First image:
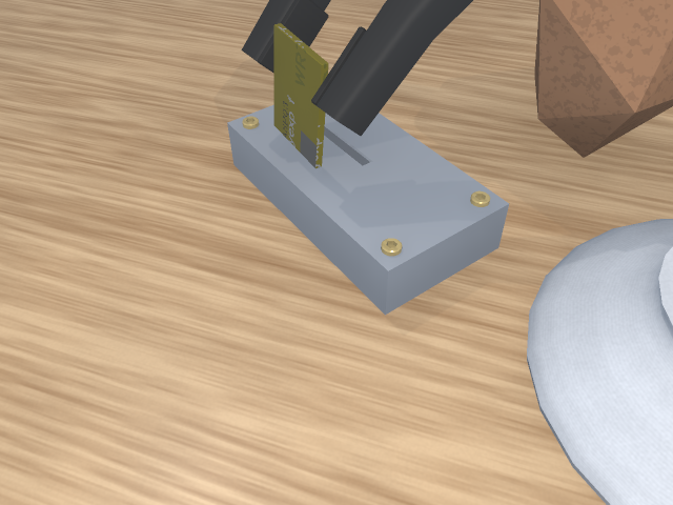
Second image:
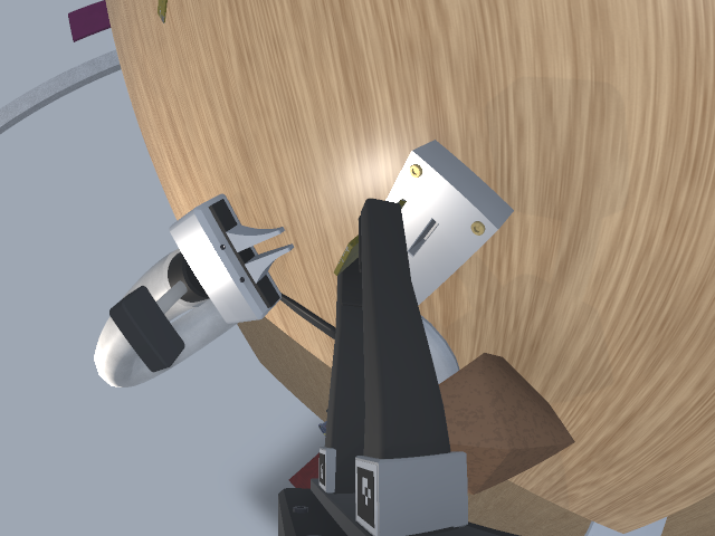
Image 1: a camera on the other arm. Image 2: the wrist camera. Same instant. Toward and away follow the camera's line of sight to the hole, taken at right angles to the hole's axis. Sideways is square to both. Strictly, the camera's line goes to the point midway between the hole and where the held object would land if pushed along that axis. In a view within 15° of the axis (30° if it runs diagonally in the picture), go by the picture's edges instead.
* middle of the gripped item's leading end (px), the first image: [297, 145]
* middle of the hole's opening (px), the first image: [341, 143]
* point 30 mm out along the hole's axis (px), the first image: [340, 50]
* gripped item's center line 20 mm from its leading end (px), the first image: [299, 84]
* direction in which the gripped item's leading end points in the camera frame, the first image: [-0.06, 0.71, 0.70]
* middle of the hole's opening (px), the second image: [421, 239]
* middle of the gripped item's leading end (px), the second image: [393, 216]
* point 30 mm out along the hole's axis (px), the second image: [375, 277]
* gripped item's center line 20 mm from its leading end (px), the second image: [363, 242]
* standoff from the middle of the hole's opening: 4 mm
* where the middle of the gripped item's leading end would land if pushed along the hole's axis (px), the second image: [399, 212]
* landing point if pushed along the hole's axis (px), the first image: [297, 156]
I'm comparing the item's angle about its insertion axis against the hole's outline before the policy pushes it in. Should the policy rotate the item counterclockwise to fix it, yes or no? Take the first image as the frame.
Yes.
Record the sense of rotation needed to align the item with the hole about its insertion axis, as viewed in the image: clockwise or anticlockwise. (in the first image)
anticlockwise
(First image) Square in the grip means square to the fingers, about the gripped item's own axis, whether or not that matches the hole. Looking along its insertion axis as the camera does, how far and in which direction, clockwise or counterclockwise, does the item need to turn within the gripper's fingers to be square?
It needs to turn 3.5° counterclockwise in the fingers.
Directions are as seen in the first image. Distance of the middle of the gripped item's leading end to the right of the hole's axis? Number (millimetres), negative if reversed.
-13
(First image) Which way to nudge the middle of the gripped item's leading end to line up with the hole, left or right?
right
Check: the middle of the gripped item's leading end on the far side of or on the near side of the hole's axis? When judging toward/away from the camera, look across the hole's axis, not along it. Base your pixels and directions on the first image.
near side
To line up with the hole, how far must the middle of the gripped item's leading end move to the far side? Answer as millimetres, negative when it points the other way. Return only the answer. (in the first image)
6
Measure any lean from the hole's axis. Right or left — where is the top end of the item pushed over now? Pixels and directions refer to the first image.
It is pushed over to the right.
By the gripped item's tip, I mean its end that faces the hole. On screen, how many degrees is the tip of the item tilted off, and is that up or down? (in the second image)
4.3°, up
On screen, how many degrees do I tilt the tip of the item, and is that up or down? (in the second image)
4.3°, down
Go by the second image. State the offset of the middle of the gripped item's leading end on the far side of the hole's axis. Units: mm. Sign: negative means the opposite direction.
1
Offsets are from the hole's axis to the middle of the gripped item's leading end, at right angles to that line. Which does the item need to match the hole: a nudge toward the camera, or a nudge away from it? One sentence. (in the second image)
It needs a nudge toward the camera.
